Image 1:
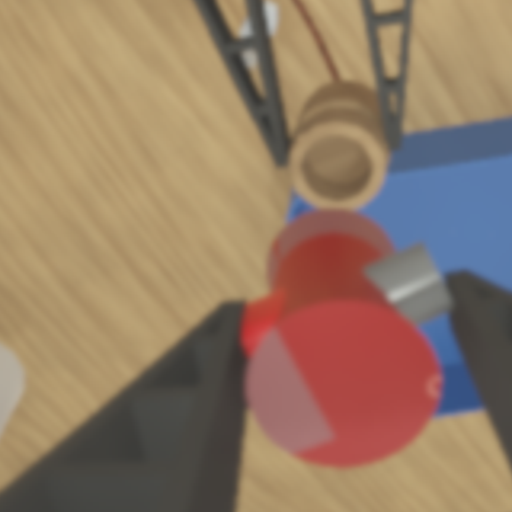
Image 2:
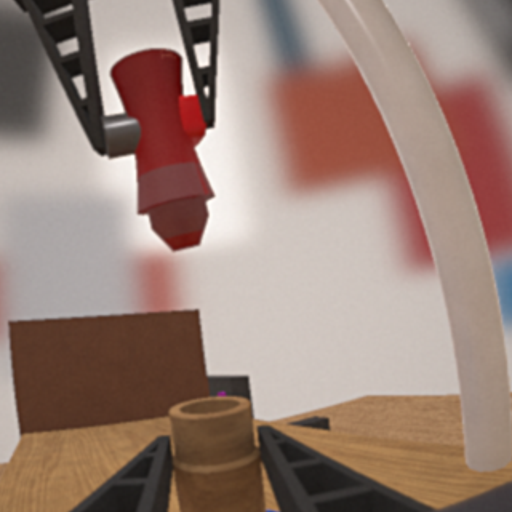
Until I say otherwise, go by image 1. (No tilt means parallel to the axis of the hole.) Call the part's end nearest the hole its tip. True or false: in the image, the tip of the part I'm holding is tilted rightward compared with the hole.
False
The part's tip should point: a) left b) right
b
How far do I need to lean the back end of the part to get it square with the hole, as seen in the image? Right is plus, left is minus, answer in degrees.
-4°
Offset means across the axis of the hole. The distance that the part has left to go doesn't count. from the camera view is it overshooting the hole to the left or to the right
to the right
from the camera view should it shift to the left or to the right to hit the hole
to the left
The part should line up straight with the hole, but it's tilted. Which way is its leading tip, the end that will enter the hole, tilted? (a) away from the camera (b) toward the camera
a
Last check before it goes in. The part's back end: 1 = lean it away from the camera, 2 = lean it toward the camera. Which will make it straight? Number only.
1
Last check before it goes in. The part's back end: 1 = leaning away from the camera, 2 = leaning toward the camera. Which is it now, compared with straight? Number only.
2
